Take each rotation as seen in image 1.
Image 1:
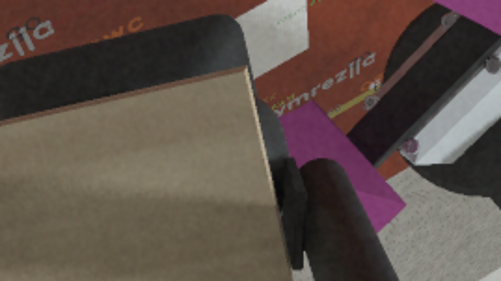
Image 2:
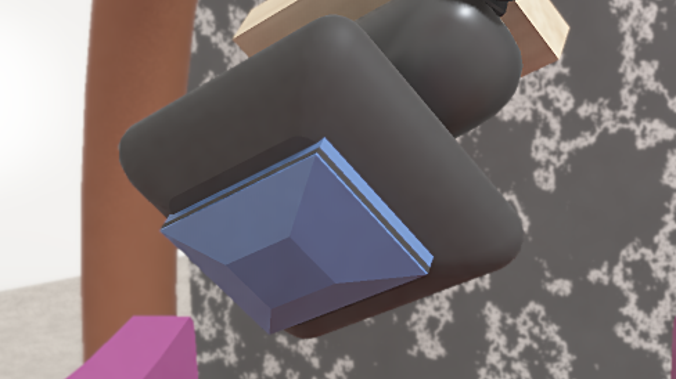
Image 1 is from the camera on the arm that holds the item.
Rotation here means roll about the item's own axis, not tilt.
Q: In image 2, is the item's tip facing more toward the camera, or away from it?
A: toward
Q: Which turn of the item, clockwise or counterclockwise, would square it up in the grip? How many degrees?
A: 13.5° clockwise
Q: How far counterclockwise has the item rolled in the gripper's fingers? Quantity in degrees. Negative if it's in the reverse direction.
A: 13.5
